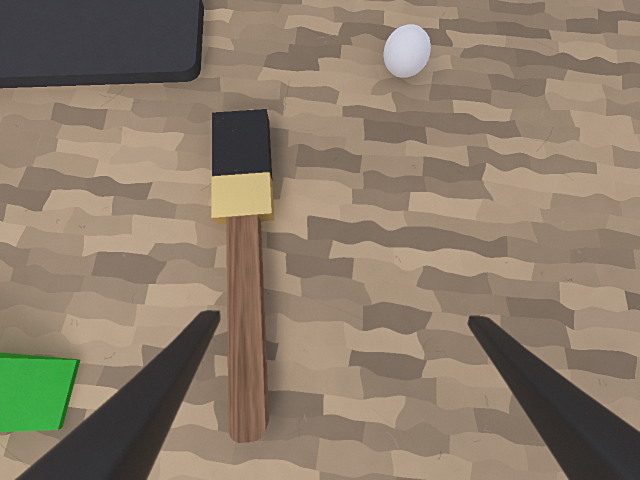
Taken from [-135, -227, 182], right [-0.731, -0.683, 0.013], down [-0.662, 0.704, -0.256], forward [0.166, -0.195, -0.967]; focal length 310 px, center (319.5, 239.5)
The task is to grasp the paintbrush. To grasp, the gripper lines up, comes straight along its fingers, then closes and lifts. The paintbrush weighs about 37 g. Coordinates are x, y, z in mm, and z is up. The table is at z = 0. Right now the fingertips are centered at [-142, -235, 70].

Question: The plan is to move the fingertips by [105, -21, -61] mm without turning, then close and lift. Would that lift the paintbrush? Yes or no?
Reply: Yes
